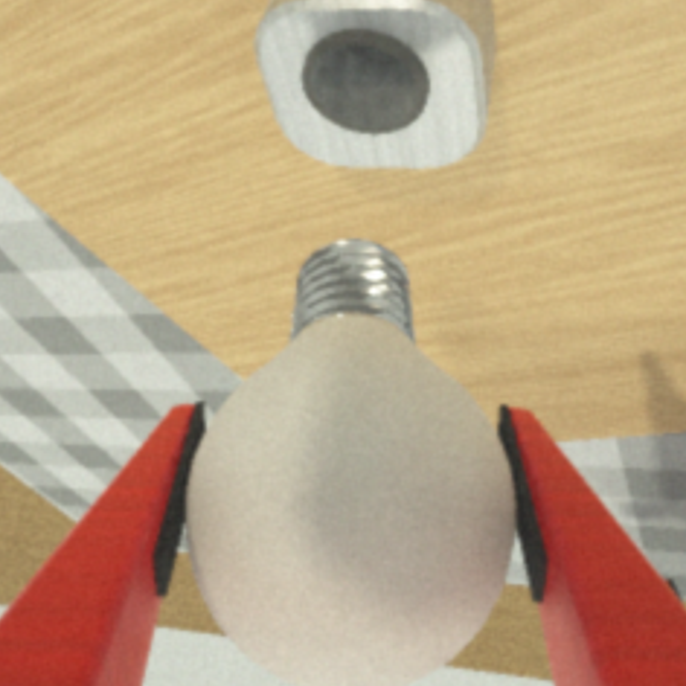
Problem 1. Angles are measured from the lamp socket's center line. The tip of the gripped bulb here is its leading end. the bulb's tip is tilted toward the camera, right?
no
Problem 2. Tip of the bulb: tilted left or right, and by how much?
Left by 8°
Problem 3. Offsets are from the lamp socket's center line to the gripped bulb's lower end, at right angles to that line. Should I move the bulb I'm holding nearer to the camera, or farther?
I should move it nearer.
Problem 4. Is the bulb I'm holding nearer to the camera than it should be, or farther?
It's farther than it should be.
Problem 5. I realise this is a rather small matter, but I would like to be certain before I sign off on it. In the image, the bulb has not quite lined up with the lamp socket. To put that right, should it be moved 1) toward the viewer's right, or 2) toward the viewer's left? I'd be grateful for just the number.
2
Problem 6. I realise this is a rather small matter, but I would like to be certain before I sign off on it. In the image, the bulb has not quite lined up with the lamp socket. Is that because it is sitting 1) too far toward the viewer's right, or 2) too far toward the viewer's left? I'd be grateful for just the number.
1
